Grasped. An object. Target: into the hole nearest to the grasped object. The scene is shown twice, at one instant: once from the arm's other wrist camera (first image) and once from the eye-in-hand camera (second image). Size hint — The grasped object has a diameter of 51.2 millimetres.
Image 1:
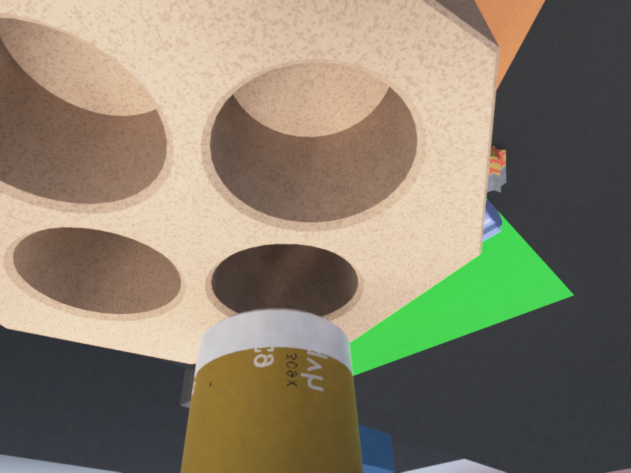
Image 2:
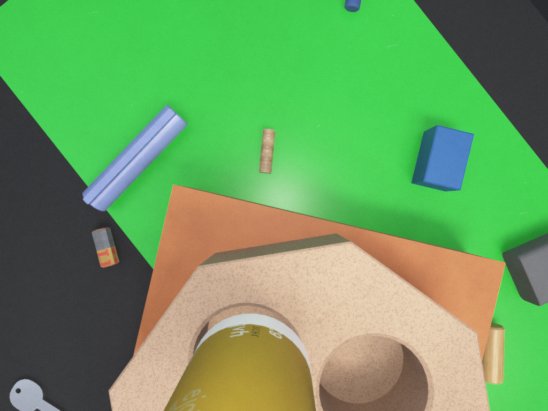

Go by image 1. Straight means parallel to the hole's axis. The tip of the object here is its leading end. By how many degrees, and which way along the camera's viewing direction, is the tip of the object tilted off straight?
3.7° away from the camera
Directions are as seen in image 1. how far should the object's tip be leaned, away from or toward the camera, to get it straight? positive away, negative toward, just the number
-3.7°
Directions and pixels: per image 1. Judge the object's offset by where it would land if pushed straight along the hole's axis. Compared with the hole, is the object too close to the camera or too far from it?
Too far
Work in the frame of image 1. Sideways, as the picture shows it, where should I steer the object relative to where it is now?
Further right
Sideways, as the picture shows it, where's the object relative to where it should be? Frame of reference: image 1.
Too far left
